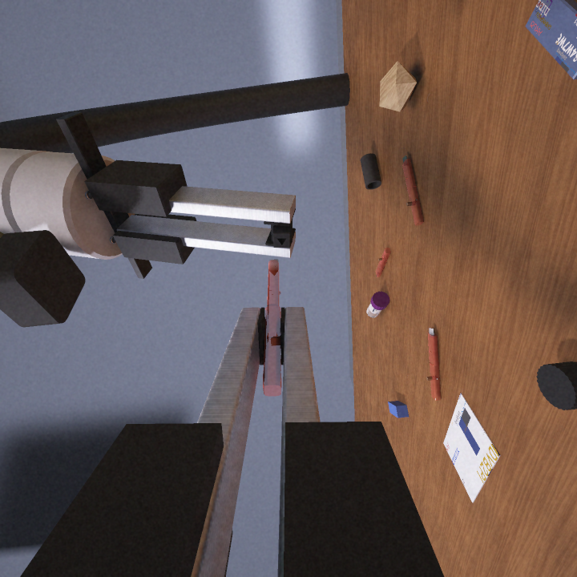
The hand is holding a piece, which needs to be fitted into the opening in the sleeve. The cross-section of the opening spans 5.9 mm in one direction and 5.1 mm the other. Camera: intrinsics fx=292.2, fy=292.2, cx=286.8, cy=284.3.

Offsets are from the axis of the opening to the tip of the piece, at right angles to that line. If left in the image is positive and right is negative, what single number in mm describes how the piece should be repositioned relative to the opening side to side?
-4 mm
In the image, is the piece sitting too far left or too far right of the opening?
Left
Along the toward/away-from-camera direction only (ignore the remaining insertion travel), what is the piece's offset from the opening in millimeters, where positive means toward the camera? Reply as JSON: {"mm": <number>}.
{"mm": -4}
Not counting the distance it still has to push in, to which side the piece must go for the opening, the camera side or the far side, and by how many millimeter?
To the camera side, 4 mm.
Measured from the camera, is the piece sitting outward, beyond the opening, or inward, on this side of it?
Outward
